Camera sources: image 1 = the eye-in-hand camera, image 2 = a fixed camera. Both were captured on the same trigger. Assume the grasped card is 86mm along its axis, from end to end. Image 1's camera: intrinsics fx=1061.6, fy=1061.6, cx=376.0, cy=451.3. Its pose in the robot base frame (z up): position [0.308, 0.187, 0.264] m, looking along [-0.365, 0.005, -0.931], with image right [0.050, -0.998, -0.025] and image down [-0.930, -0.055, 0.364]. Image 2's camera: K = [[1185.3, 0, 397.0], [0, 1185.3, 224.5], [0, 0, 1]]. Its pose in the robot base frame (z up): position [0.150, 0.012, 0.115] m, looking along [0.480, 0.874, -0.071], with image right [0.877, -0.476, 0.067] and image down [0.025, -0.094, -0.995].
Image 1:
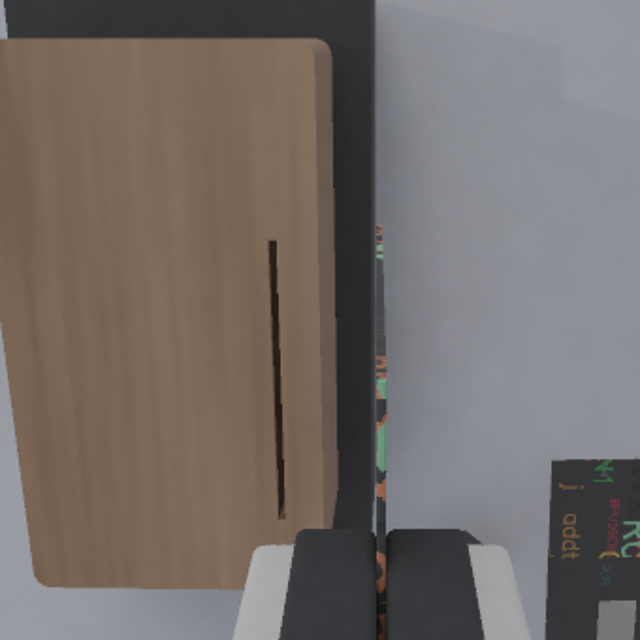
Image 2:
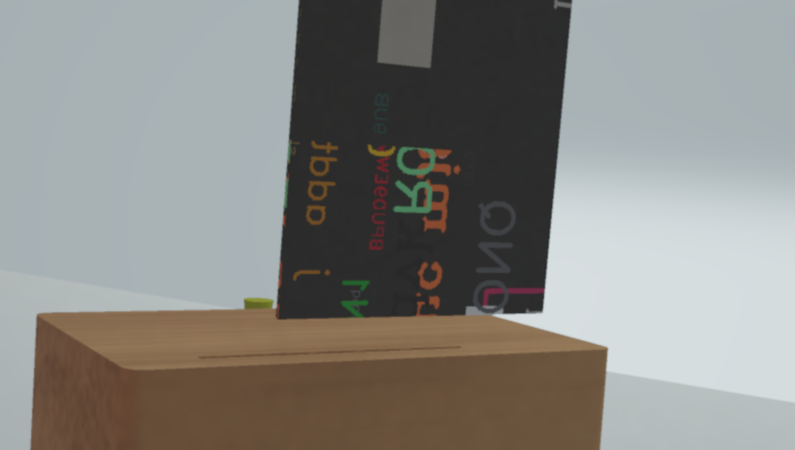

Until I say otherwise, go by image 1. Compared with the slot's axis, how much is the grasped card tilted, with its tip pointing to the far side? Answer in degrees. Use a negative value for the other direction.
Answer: 0.4

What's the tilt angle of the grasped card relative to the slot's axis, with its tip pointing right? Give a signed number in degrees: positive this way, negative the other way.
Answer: -1.4

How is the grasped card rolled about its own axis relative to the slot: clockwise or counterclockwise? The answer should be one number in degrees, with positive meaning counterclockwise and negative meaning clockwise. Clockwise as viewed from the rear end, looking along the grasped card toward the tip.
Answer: 0.0

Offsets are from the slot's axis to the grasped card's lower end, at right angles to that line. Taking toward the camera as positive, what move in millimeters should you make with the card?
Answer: -8.9 mm

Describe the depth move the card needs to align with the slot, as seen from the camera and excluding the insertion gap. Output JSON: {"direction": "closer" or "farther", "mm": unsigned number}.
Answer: {"direction": "farther", "mm": 8.9}

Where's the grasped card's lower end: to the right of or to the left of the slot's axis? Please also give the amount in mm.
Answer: 17.6 mm right

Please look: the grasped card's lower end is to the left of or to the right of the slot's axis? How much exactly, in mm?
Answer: 17.6 mm right
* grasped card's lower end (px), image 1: [379, 379]
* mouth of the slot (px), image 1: [277, 387]
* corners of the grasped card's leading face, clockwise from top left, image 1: [376, 233], [382, 233], [381, 512], [376, 512]
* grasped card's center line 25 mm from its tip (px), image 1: [379, 428]
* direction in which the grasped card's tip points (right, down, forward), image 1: [0.00, -0.36, 0.93]
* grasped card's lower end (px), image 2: [418, 316]
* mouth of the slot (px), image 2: [338, 351]
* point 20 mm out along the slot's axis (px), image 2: [345, 244]
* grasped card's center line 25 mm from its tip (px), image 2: [430, 171]
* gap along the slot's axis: 9.7 mm
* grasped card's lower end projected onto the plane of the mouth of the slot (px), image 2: [414, 371]
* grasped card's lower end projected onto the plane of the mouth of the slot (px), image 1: [380, 364]

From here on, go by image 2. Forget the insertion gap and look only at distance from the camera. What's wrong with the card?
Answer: Too close to the camera.
